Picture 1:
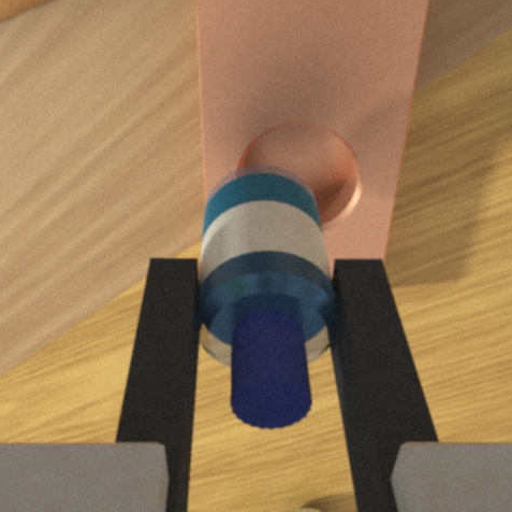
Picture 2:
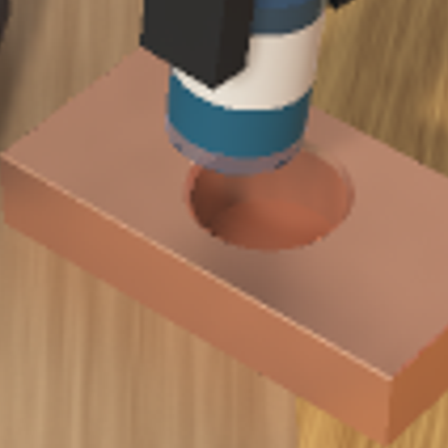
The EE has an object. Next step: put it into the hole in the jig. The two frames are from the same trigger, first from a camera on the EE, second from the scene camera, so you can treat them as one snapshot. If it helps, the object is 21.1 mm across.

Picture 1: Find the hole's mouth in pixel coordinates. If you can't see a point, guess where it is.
x=298, y=182
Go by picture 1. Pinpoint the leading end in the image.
x=260, y=208
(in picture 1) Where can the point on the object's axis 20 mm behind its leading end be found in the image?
x=264, y=276
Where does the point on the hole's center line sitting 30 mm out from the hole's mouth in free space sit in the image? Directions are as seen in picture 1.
x=295, y=264
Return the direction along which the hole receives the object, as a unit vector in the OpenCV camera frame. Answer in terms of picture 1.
[0.09, -0.58, 0.81]
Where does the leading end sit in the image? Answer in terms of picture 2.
x=233, y=139
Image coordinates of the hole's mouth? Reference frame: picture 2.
x=269, y=191
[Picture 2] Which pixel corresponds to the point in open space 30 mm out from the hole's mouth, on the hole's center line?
x=271, y=39
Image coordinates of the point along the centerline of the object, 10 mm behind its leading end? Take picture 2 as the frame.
x=240, y=86
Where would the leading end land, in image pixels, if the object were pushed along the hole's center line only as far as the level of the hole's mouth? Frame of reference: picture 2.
x=232, y=211
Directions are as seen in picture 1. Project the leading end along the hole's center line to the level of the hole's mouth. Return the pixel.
x=265, y=174
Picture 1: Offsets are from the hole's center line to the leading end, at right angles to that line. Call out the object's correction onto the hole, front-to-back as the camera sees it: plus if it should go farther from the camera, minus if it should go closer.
+1.2 mm
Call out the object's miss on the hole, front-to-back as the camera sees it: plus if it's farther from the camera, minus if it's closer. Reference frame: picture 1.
-1.2 mm
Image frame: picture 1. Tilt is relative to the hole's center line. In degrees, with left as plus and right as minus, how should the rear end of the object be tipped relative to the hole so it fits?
+6°
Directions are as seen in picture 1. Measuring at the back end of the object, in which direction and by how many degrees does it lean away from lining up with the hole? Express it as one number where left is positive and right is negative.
-6°
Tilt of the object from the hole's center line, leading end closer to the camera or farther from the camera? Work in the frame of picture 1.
closer
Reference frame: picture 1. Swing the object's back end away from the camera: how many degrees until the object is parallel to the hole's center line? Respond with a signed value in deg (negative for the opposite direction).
-3
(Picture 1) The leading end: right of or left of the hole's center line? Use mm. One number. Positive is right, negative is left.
-7.1
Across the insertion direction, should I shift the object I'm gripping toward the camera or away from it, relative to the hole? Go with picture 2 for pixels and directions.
I should shift it away from the camera.
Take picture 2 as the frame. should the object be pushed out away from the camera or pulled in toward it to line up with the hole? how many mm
pushed out away from the camera, 4.5 mm
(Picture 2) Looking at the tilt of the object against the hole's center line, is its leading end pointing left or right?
left
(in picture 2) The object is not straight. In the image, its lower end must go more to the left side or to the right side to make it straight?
right
